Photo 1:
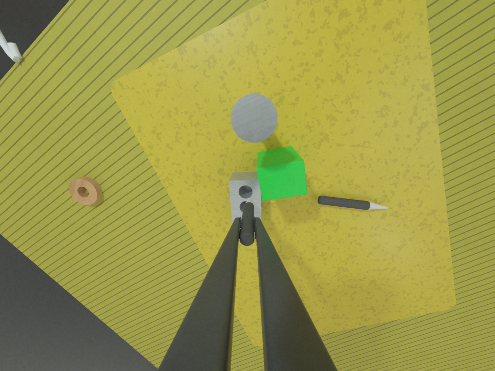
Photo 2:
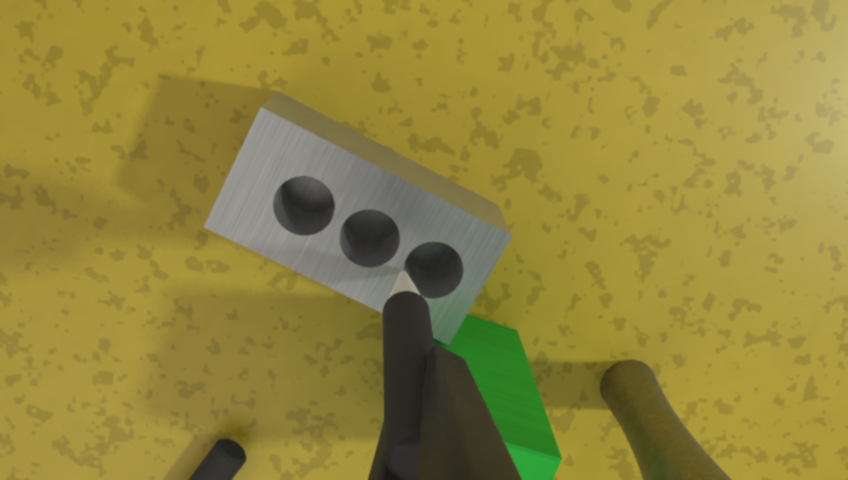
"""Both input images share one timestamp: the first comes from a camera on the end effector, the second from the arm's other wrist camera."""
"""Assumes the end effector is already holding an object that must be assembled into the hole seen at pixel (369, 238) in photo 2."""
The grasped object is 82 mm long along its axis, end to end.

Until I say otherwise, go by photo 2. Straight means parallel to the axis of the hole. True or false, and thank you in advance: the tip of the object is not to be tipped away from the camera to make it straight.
False

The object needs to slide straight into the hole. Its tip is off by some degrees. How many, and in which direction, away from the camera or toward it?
3.0 degrees, toward the camera.

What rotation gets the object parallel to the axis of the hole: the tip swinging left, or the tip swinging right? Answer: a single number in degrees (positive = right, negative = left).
1.3

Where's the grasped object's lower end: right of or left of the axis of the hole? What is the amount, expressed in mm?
Right, 8.9 mm

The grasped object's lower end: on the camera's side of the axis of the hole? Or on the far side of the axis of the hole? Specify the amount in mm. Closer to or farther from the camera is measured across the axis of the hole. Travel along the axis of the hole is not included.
Far side, 8.5 mm

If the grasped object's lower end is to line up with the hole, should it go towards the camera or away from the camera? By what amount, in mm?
Towards, 8.5 mm
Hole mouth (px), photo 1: [246, 207]
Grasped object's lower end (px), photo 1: [249, 198]
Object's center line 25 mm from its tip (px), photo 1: [248, 207]
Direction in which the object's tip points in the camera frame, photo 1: [0.03, -0.30, 0.95]
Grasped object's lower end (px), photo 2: [403, 274]
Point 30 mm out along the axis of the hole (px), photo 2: [365, 277]
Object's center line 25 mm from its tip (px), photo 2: [406, 314]
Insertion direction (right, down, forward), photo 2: [-0.03, -0.29, 0.96]
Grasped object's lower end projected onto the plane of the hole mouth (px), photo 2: [403, 271]
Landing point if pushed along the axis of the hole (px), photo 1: [249, 197]

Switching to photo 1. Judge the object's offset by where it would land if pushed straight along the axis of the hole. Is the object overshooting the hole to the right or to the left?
right

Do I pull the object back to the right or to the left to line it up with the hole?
left

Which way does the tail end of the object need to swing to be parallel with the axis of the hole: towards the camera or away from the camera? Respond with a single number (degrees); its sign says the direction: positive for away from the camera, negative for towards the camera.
2.8

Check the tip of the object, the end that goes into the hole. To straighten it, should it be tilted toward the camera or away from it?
Toward the camera
